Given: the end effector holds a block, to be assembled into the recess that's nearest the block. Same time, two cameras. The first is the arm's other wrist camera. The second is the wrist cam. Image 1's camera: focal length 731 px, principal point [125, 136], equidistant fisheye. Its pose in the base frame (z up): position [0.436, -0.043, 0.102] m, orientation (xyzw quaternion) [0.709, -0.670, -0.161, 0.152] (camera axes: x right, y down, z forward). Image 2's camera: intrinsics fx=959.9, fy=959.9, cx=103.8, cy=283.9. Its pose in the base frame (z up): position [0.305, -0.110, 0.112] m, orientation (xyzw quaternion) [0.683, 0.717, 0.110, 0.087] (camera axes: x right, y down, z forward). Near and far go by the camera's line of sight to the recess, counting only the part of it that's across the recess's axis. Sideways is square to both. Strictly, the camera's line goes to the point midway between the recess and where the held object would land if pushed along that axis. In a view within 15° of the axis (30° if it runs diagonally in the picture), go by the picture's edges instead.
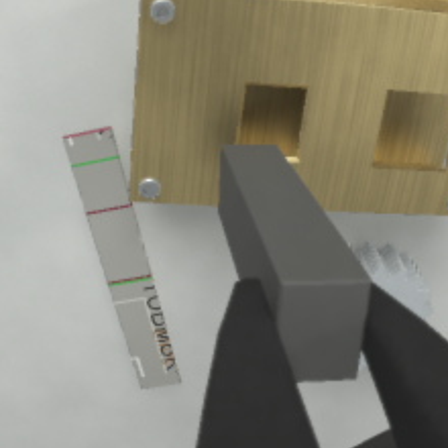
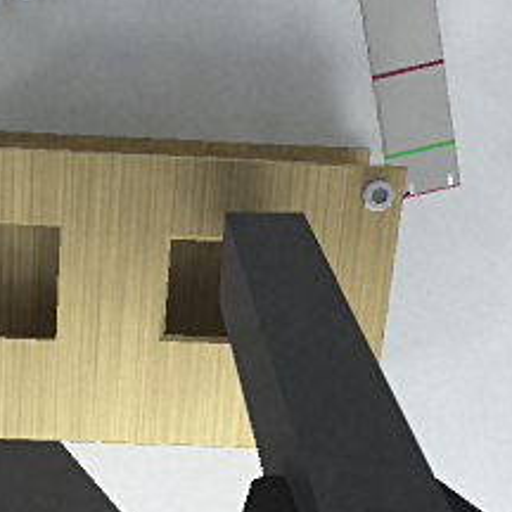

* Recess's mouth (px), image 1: [272, 123]
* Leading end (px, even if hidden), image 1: [246, 178]
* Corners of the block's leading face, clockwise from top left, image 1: [222, 145], [274, 146], [270, 209], [219, 209]
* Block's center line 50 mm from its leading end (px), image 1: [283, 254]
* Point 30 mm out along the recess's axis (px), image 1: [292, 177]
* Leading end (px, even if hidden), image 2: [259, 255]
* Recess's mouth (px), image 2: [208, 290]
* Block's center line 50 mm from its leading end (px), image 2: [315, 411]
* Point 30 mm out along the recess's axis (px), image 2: [231, 340]
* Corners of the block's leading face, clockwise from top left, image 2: [226, 213], [299, 213], [291, 295], [221, 296]
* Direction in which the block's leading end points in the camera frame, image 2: [-0.02, -0.47, 0.89]
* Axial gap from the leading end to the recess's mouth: 12 mm
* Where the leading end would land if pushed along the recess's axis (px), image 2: [248, 240]
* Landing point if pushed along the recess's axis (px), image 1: [241, 157]
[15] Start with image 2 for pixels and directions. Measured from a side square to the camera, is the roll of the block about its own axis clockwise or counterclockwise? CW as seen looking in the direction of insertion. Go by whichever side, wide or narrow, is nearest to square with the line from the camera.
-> Clockwise
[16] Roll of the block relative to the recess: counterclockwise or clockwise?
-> Counterclockwise
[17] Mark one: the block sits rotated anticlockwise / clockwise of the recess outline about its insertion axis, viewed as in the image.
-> anticlockwise
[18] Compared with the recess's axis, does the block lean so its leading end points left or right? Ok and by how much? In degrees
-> Right, 6 degrees
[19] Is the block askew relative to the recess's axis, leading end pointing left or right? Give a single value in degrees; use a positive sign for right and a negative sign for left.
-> 6
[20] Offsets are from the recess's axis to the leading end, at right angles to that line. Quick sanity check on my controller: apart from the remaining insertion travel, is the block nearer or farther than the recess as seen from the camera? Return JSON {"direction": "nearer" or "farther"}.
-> {"direction": "nearer"}
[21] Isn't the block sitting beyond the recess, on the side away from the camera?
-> No
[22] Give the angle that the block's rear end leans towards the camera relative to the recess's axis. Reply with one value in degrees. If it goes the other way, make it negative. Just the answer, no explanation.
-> -10
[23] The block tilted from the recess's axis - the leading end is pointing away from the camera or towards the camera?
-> Towards
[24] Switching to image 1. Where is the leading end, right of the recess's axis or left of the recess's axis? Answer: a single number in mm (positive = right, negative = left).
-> -11
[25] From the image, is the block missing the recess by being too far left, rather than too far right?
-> Yes
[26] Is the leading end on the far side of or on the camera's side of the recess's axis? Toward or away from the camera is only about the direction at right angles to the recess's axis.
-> Far side
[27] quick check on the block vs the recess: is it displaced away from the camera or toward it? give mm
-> away from the camera, 7 mm
